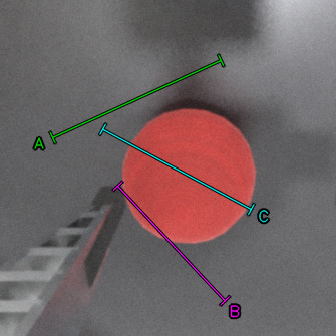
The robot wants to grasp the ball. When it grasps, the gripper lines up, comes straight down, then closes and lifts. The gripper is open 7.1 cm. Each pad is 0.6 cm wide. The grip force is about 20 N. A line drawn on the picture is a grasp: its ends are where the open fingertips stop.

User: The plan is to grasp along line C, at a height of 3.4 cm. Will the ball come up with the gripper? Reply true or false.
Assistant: true
